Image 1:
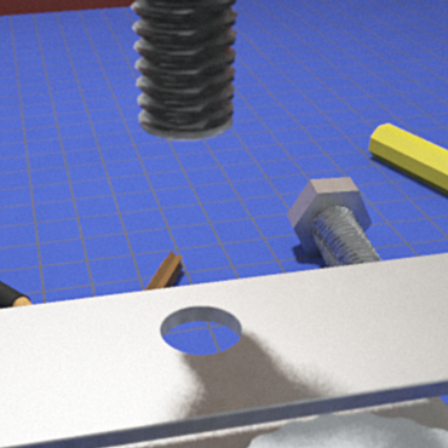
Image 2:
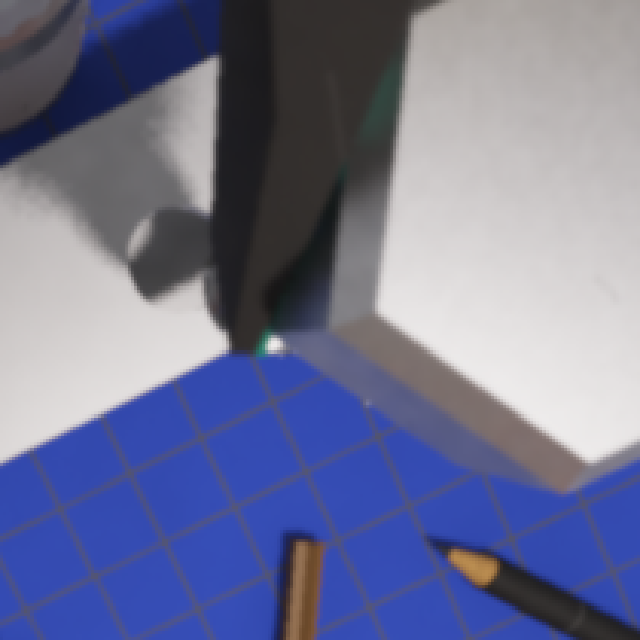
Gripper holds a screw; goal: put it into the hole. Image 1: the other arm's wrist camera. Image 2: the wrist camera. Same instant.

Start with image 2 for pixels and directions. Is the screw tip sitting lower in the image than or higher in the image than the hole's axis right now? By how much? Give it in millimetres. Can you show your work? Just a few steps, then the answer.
Leading end at [269, 284], hole at [180, 259]
Gap along the axis ≈ 44.4 mm
Pushed straight in, it lands at [206, 304]
Its miss has a component of 44.8 px toward the bottom of the picture
Scale that way ≈ 5.34 px/mm
Offset = 44.8 / 5.34 = 8.4 mm
So: Lower, 8.4 mm
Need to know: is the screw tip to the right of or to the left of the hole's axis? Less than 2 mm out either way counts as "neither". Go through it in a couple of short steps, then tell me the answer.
Leading end at [269, 284], hole at [180, 259]
Gap along the axis ≈ 44.4 mm
Pushed straight in, it lands at [206, 304]
Its miss has a component of 27.2 px right
Scale that way ≈ 5.21 px/mm
Offset = 27.2 / 5.21 = 5.2 mm
So: Right
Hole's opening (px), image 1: [200, 328]
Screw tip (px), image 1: [186, 124]
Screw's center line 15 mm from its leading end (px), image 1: [185, 41]
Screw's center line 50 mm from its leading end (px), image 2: [429, 240]
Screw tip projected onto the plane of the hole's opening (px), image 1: [188, 307]
